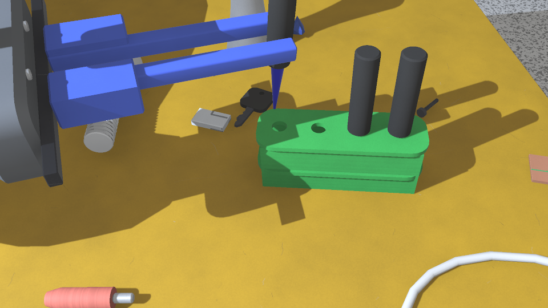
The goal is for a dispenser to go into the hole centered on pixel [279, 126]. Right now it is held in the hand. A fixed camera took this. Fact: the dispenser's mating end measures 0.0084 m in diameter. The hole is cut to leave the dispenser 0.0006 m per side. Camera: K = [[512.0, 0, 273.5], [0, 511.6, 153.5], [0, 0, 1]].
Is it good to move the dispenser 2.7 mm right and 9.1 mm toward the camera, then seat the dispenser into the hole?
No. Swing the dispenser's rear end 4° left and 7° away from the camera, pivoting on its tip. Then make that move, and push it straight in.
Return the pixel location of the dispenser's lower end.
(274, 108)
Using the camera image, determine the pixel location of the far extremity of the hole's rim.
(279, 121)
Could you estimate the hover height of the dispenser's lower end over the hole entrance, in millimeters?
7.3 mm
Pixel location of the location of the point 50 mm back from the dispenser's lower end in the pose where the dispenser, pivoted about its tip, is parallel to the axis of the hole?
(271, 40)
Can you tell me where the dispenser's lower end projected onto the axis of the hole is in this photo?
(279, 117)
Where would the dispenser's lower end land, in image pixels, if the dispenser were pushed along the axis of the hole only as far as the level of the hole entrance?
(274, 116)
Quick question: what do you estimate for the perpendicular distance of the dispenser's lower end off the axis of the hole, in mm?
9.5 mm
